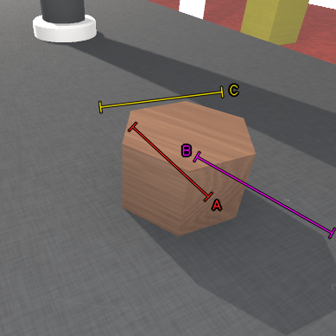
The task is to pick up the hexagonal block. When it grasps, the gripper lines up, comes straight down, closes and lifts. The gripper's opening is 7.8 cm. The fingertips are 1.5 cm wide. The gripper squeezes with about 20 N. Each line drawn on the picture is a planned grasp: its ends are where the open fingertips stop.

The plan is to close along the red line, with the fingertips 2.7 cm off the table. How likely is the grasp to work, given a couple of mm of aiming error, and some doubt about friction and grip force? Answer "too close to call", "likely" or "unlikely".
likely
